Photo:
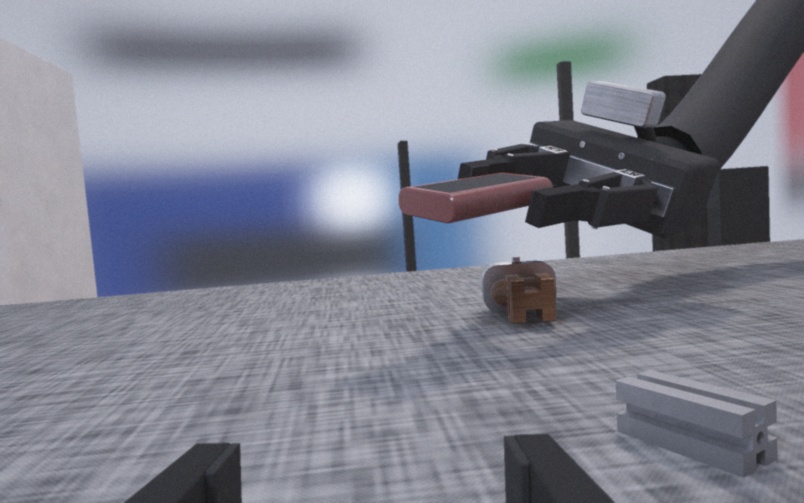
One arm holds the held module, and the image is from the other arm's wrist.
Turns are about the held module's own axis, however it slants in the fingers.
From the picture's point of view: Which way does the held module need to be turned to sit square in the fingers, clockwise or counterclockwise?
Clockwise

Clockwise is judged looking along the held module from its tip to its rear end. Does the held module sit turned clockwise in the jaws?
No

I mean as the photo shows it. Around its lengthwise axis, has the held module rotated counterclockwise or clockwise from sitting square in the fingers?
Counterclockwise

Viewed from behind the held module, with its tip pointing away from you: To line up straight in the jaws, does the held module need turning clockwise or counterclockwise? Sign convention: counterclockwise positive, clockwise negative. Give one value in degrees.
12
